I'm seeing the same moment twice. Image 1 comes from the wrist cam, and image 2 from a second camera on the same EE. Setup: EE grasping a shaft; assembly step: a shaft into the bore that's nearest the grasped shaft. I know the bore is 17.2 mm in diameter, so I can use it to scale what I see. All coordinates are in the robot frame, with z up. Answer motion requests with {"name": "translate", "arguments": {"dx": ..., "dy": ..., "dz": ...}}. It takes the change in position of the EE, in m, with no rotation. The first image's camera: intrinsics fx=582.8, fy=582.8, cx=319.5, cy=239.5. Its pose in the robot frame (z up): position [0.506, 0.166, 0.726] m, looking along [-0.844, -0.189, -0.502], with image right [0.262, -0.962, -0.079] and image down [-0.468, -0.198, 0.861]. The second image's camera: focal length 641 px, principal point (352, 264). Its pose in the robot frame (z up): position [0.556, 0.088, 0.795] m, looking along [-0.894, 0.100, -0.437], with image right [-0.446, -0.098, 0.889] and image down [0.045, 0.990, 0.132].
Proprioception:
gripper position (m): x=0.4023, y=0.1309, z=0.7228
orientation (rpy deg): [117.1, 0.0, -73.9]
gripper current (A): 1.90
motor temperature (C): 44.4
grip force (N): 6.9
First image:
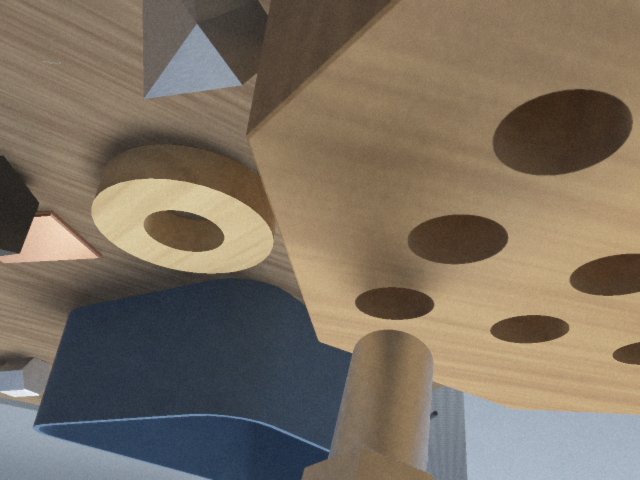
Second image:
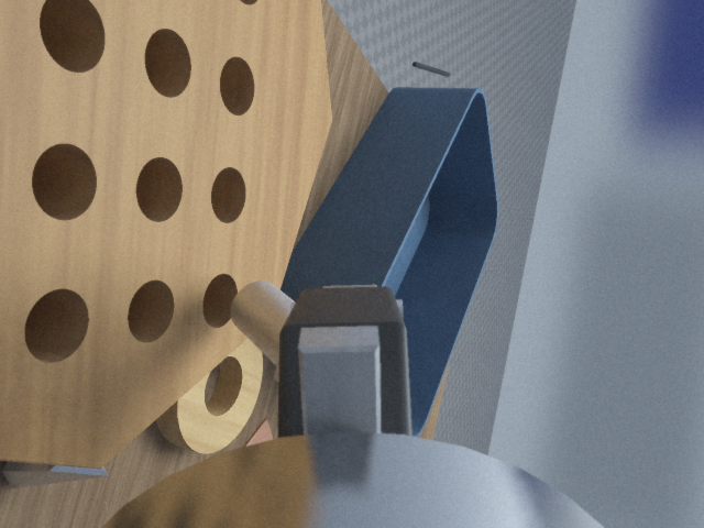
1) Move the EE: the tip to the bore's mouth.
{"name": "translate", "arguments": {"dx": 0.0012, "dy": 0.0003, "dz": -0.0123}}
